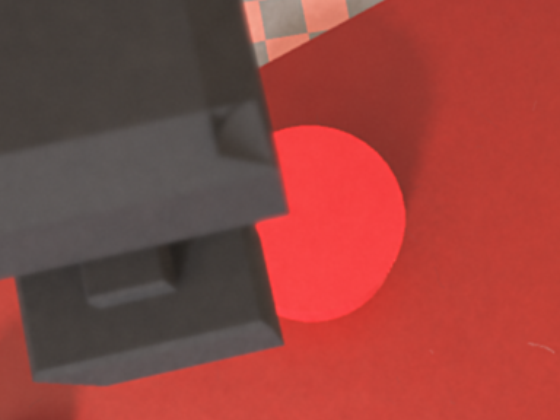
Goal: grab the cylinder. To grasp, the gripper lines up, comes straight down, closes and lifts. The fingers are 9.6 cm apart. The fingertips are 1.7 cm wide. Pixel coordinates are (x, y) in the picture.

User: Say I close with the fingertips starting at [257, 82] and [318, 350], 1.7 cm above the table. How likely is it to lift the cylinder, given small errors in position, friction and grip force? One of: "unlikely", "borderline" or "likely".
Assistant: likely
